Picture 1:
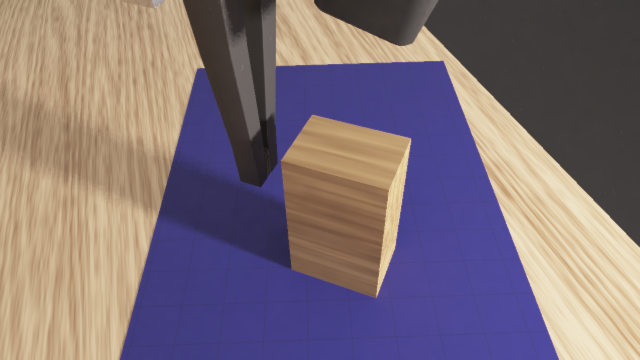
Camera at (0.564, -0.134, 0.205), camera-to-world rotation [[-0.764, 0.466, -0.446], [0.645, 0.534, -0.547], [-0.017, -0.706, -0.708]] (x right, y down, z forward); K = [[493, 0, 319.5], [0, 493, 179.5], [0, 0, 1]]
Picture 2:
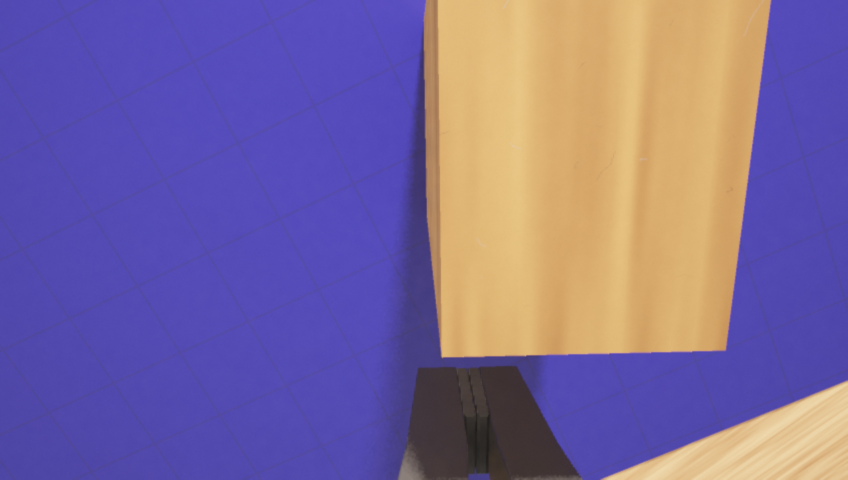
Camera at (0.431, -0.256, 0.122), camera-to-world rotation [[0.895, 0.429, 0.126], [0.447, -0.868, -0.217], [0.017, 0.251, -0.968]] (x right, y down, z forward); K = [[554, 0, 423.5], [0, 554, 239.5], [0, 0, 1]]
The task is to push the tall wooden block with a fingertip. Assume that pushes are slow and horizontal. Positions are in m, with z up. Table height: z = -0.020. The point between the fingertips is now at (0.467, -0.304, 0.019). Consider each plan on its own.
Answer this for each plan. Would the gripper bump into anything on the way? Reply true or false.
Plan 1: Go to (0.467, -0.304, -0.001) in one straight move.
false
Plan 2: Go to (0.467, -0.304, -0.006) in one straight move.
false
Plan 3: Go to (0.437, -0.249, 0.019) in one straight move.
true
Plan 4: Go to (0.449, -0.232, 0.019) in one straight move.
true
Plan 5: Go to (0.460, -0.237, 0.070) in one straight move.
true
